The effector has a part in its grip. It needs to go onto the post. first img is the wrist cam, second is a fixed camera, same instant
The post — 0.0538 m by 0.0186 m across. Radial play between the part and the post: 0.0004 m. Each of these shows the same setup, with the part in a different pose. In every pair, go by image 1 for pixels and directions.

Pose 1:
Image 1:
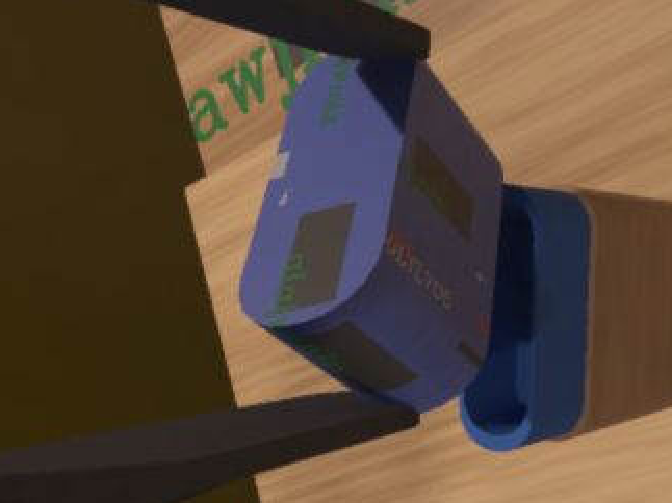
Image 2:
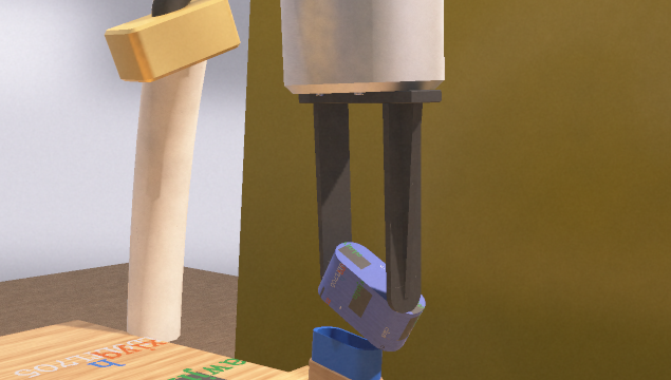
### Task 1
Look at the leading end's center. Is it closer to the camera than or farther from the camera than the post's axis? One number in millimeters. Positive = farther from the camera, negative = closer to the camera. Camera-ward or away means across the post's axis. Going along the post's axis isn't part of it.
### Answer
0.3
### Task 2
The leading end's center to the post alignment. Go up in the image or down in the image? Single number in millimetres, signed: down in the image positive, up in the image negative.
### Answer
9.7
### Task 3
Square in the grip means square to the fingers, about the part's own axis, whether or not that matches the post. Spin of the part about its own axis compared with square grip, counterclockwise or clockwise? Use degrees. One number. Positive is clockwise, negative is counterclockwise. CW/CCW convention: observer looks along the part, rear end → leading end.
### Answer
-19
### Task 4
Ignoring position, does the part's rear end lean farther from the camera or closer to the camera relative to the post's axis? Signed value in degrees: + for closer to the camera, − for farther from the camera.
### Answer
7
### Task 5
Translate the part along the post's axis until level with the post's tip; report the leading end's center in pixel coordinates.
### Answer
(494, 270)

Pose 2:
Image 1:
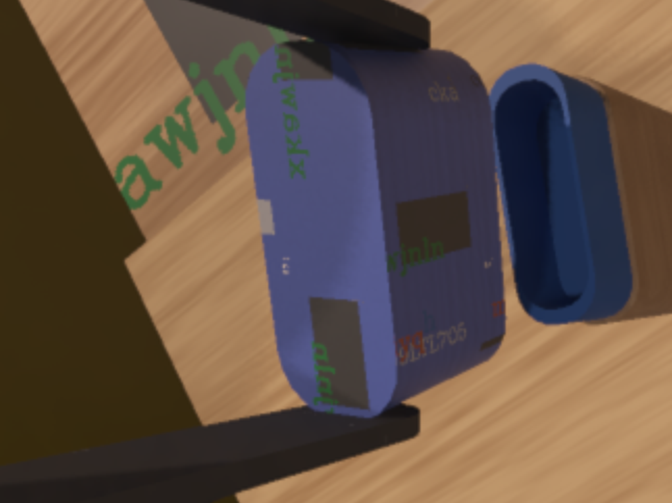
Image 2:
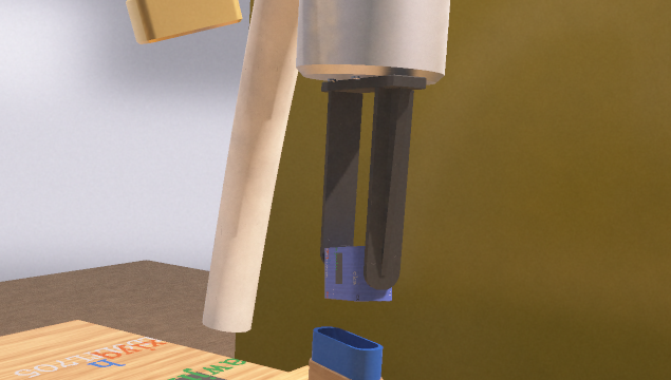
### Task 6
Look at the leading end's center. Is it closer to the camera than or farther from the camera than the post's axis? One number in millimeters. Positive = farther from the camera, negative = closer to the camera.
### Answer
7.0
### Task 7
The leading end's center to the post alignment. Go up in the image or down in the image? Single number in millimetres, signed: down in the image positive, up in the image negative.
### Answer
-5.8
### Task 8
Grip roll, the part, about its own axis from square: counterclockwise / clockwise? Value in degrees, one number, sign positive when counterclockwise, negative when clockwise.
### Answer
0
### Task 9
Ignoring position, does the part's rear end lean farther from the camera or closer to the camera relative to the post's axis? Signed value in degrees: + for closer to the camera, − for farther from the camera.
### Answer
0
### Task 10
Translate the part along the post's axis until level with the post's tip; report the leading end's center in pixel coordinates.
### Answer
(508, 219)

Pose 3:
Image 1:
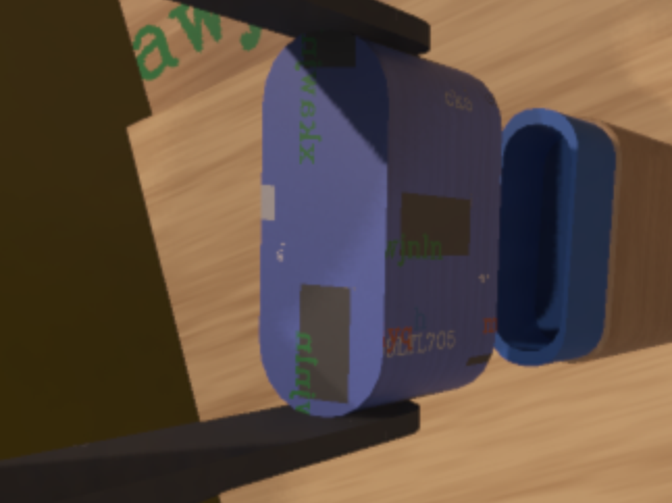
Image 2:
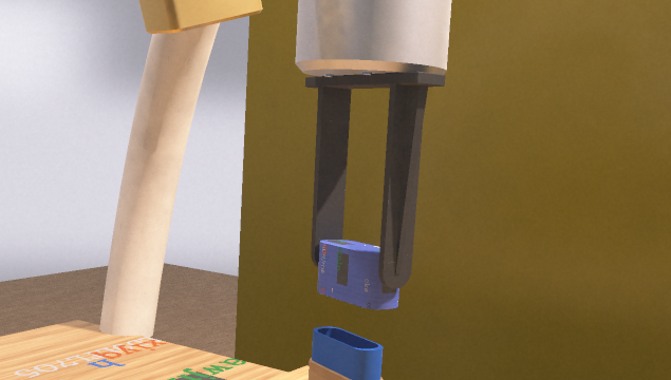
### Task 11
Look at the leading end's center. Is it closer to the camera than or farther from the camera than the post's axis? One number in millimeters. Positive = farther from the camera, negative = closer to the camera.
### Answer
4.9
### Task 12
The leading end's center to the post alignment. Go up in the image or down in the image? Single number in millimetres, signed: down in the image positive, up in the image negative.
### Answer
0.4
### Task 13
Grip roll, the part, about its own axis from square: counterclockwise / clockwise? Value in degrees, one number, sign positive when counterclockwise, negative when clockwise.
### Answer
0
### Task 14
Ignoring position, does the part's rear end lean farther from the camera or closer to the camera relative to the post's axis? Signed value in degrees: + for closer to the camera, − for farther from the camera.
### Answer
0
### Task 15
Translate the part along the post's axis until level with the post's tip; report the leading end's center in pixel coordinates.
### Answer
(511, 235)

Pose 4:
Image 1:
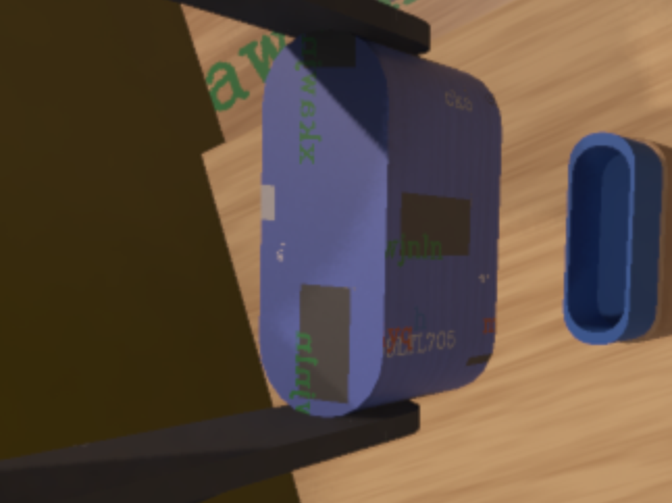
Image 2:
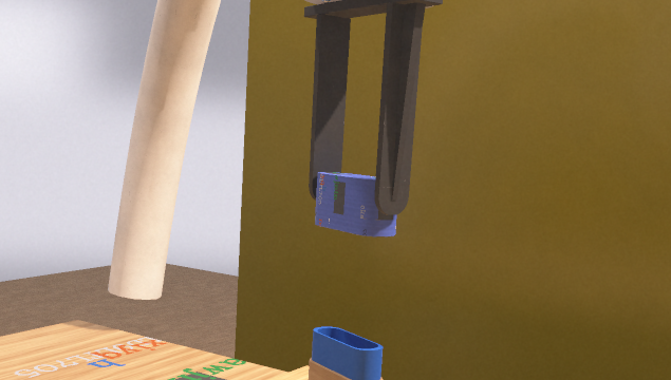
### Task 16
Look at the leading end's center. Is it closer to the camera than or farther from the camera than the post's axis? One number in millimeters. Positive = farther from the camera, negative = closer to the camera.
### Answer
0.0
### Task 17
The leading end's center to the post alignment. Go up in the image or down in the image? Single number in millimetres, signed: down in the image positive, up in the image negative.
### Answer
0.0
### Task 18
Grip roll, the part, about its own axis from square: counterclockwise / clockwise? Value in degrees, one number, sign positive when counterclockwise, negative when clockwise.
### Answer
0
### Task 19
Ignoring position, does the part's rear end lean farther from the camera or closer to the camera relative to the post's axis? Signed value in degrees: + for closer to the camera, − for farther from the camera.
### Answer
0
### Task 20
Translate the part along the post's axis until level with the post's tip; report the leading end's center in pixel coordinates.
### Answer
(598, 239)
